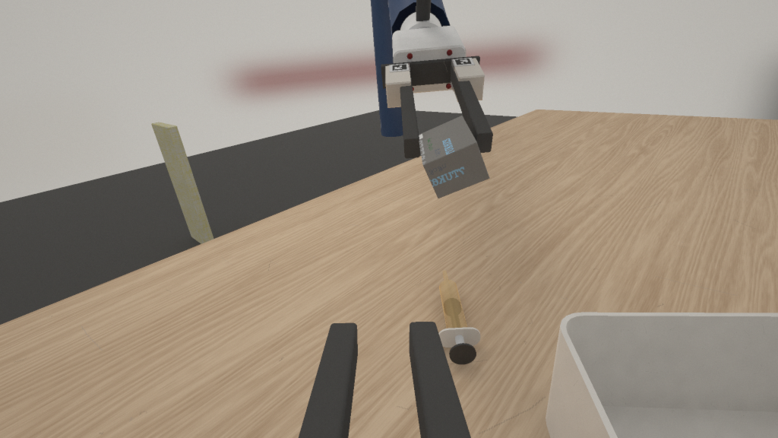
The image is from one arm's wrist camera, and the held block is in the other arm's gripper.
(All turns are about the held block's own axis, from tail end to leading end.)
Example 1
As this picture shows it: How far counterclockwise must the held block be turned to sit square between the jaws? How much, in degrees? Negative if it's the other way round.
-20
